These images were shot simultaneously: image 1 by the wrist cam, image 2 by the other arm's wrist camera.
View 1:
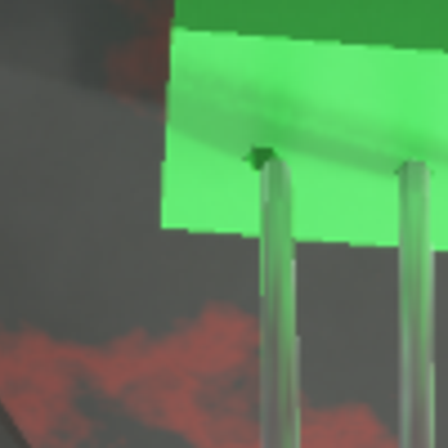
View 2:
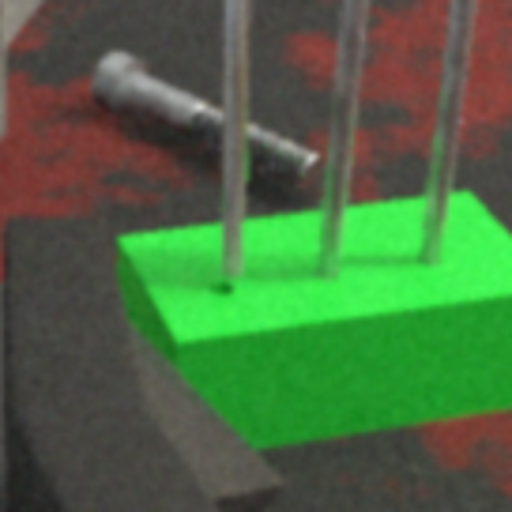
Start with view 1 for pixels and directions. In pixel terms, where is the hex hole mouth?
(262, 160)
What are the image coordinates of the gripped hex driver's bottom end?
(276, 170)
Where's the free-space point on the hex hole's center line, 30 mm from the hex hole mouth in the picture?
(251, 339)
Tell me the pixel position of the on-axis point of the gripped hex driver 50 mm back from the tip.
(280, 419)
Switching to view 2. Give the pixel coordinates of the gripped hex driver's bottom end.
(231, 274)
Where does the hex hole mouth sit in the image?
(221, 288)
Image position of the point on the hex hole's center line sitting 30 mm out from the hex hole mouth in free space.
(234, 118)
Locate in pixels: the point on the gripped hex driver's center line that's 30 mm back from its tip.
(235, 88)
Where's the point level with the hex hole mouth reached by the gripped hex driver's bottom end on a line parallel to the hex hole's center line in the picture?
(230, 285)
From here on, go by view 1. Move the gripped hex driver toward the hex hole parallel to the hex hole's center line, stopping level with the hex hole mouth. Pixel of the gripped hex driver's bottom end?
(276, 158)
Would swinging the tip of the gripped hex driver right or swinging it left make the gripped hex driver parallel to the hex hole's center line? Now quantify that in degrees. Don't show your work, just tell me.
right, 1.9°
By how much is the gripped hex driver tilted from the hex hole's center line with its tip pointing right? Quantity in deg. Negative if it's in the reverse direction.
-1.9
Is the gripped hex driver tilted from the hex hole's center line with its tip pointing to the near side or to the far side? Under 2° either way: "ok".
far side
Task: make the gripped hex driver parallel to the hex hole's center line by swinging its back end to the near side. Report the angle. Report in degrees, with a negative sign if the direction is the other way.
-11.1
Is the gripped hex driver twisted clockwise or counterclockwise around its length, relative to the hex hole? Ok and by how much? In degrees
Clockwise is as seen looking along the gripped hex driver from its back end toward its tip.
Unclear from this view: probably between 8.0° clockwise and 35.0° counterclockwise. I'd look again from closer, or from another side.
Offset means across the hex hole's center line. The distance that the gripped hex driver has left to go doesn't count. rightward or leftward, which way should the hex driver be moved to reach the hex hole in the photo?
leftward
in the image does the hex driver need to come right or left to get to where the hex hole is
left
